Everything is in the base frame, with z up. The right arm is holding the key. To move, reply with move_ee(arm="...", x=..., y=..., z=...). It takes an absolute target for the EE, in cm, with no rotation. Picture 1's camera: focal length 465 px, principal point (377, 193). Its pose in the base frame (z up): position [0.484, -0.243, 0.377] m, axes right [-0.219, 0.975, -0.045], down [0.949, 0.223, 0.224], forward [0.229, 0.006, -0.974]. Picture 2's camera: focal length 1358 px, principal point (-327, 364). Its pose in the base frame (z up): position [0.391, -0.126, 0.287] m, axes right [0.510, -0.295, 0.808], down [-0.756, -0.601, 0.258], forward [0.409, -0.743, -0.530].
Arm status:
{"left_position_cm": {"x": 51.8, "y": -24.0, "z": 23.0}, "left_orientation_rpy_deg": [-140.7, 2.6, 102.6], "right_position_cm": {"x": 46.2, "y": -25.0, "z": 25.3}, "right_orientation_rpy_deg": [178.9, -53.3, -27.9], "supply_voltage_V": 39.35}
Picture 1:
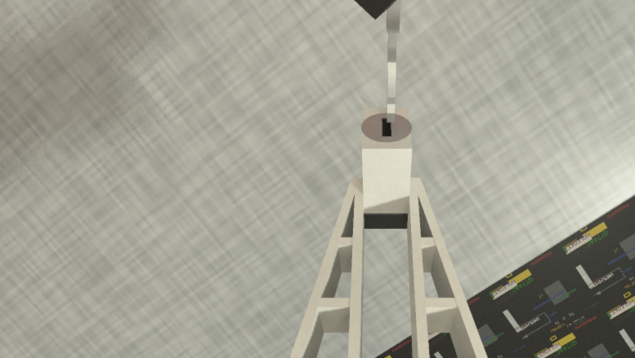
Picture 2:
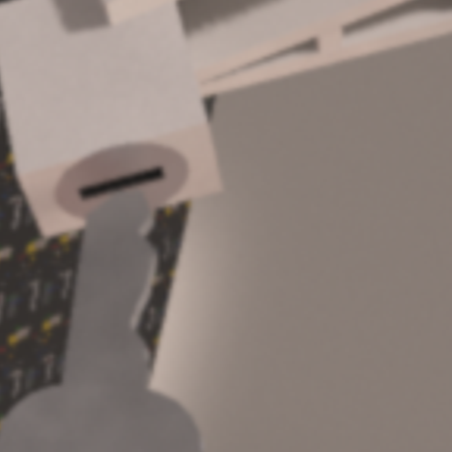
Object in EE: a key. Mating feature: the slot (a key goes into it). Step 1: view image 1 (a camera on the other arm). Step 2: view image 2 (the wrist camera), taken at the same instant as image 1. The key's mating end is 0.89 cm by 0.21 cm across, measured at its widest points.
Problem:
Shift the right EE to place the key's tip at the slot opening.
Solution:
move_ee(arm="right", x=46.4, y=-25.1, z=25.1)
